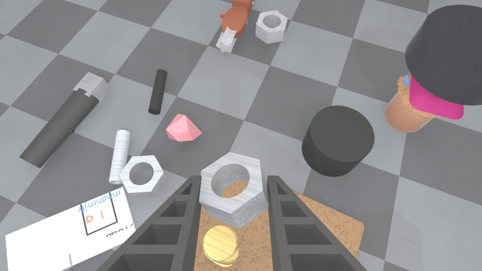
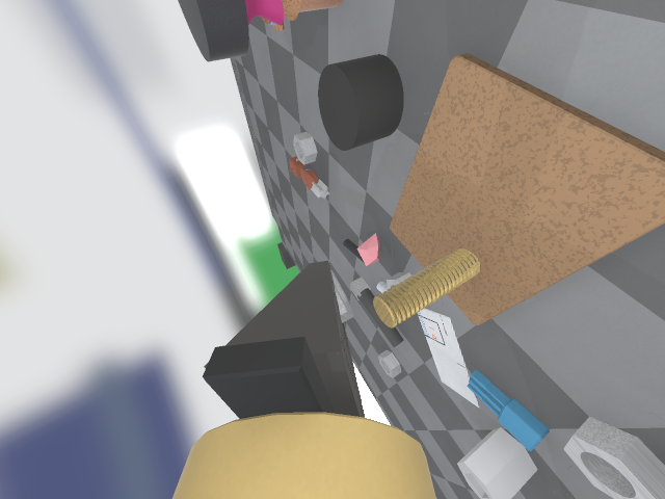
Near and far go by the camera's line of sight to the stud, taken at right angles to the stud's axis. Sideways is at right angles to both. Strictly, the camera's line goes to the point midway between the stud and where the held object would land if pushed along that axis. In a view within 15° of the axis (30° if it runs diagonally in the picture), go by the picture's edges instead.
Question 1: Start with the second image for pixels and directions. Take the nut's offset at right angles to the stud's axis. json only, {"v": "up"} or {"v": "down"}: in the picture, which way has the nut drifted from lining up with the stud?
{"v": "up"}

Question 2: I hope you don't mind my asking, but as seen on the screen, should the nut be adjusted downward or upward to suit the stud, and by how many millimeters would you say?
Downward, 18.8 mm

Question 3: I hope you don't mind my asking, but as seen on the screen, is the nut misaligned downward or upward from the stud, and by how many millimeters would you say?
Upward, 18.8 mm

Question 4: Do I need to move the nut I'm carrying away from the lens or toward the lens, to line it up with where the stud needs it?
I need to move it toward the lens.

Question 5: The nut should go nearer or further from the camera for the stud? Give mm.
Nearer, 4.9 mm.

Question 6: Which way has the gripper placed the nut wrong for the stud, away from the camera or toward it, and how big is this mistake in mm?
Away from the camera, 4.9 mm.

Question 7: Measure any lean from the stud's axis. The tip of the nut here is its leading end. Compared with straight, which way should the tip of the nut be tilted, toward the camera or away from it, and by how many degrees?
Away from the camera, 22°

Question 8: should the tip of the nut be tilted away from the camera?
yes
